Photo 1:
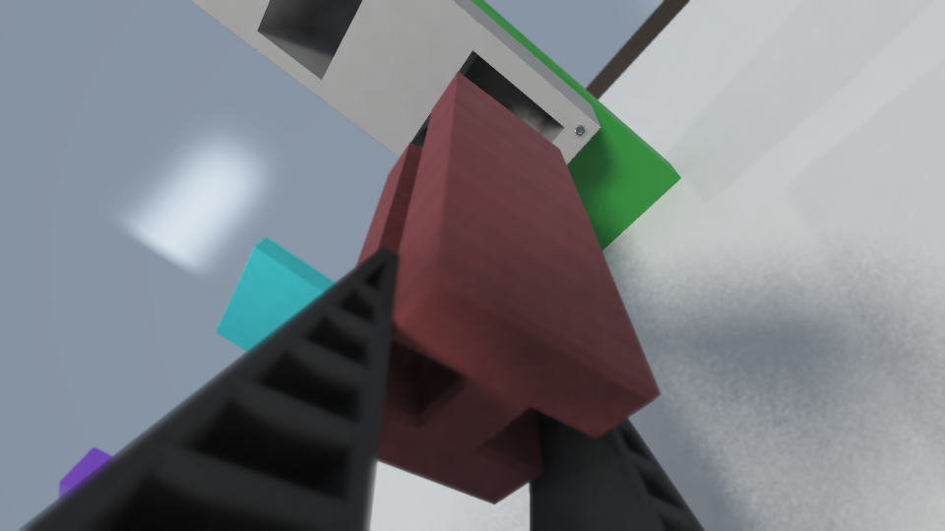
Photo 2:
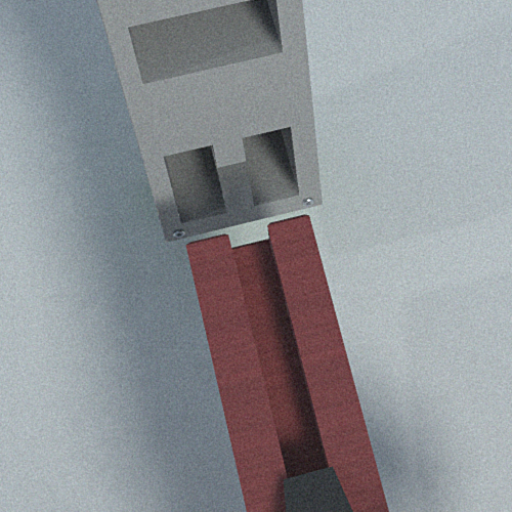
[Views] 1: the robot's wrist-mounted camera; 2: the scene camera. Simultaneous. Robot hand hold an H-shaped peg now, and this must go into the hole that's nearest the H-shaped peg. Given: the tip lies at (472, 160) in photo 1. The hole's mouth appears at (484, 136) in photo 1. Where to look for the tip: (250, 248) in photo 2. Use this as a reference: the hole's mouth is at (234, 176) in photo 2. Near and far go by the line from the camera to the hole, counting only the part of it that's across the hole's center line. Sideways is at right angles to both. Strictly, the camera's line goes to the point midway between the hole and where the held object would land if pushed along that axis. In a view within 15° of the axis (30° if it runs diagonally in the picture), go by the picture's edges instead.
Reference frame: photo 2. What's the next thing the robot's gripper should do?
Swing the H-shaped peg's back end 10° to the near side, pivoting on its tip. Then guide it straight in.
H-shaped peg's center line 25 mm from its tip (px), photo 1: (472, 194)
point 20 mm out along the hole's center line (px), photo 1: (477, 150)
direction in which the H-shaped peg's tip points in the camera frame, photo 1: [0.00, -0.59, 0.81]
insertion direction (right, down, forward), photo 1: [0.14, -0.49, 0.86]
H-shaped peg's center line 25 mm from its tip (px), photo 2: (267, 317)
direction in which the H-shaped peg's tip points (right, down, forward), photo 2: [-0.26, -0.88, 0.39]
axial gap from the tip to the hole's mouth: 30 mm
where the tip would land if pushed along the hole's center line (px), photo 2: (232, 177)
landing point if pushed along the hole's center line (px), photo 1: (483, 138)
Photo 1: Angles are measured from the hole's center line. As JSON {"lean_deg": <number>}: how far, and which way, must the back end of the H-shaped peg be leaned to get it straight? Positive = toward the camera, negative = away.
{"lean_deg": 2}
